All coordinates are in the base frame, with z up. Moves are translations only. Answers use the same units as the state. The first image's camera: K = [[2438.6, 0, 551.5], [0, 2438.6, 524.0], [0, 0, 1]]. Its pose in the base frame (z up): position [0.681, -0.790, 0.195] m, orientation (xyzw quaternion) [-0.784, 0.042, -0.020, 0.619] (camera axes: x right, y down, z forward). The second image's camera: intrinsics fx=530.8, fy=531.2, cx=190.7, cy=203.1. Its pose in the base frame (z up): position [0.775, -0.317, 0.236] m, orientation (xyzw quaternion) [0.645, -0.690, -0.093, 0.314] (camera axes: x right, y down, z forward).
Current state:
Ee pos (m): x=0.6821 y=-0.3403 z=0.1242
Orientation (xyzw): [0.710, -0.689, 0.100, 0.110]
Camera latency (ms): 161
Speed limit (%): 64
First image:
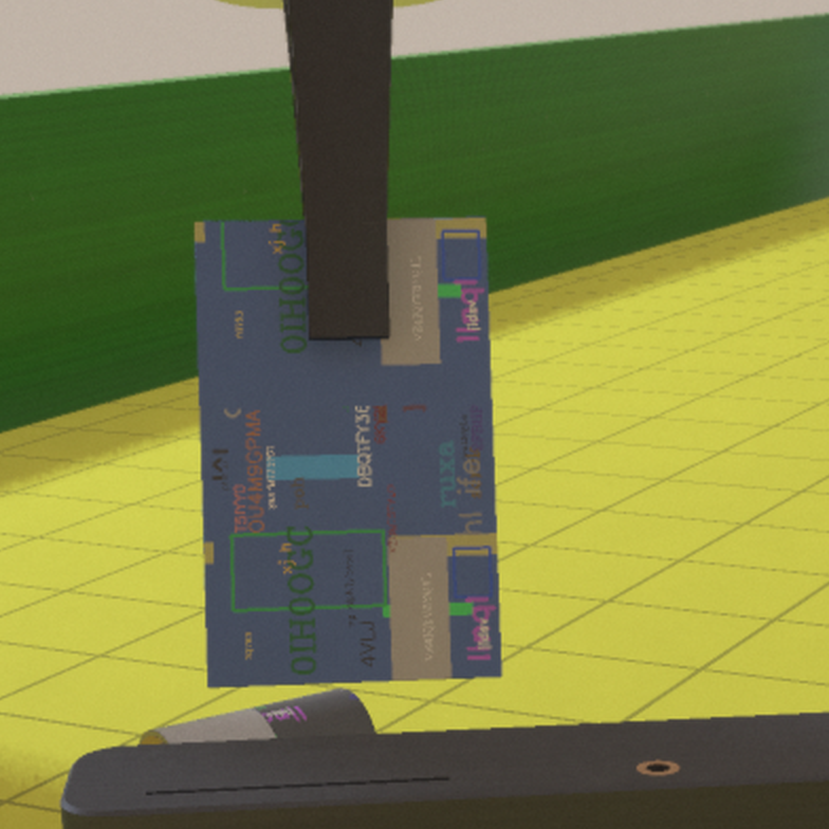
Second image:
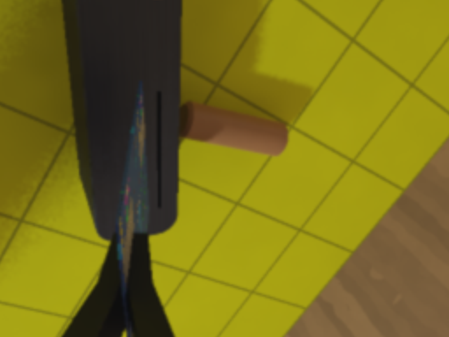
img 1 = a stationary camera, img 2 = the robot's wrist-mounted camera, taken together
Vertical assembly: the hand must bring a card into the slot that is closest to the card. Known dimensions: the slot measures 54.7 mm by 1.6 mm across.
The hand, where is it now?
x=0.6821 y=-0.3403 z=0.1242
